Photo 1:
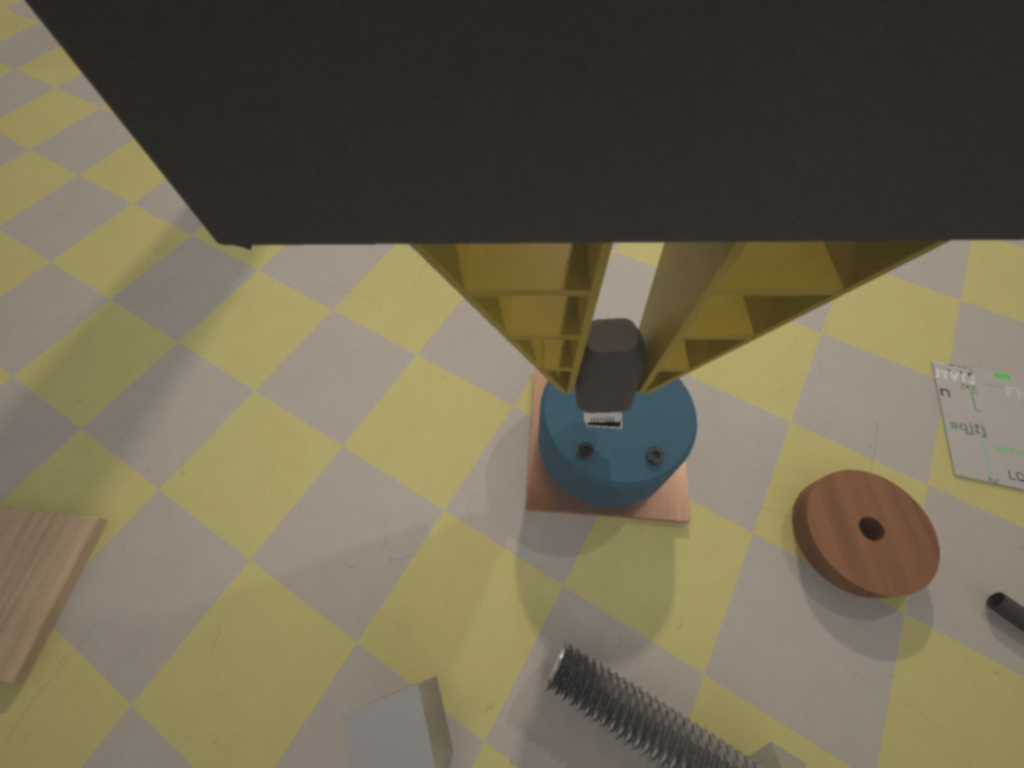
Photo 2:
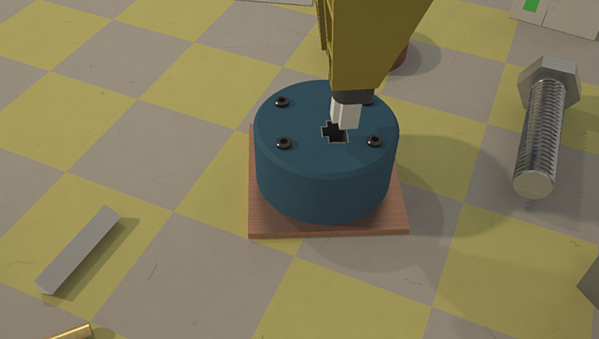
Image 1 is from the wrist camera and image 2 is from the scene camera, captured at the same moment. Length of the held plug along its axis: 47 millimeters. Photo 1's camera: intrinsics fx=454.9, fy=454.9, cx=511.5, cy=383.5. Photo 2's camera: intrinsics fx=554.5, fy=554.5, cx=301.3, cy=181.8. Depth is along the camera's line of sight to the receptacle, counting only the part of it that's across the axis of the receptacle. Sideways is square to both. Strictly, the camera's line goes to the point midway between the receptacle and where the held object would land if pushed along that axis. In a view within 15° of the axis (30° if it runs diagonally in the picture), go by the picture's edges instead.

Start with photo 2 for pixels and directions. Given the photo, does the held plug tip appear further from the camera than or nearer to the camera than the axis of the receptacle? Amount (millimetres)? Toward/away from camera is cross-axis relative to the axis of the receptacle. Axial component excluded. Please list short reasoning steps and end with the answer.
Photo 2: lower end at (346, 117), receptacle at (337, 131)
Photo 1: lower end at (601, 413), receptacle at (603, 417)
Let g be the gap along the axis, d the offset away from photo 2's camera, and s the offset to the right in photo 2
s ≈ 2.8 mm
In photo 2 it looks 5.2 mm out along the axis: 0.74 g + 0.68 d - 0.01 s = 5.2
In photo 1 it looks -1.3 mm across the axis (right is positive): 0.99 d + 0.15 s = -1.3
Solving: g = 8.7 mm, d = -1.7 mm
=> nearer, 1.7 mm
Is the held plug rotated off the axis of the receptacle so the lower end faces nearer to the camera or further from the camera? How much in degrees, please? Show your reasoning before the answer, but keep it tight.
If it were straight, the held plug would be seen about 49° from end-on
It's seen about 44° from end-on
Its tail end leans 49 - 44 = 5° nearer to the camera, so its lower end points further from the camera
=> further, 5 deg
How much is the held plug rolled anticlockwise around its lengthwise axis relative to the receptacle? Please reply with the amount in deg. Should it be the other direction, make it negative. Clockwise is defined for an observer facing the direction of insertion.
+4
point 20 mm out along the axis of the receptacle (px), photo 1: (613, 391)
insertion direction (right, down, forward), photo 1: [0.03, 0.48, 0.88]
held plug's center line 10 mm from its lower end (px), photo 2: (348, 97)
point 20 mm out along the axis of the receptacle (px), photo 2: (341, 89)
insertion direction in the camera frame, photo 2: [-0.02, 0.67, 0.74]
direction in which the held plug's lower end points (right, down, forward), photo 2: [-0.04, 0.60, 0.80]
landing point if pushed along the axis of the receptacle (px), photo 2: (344, 135)
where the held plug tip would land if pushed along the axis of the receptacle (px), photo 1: (597, 423)
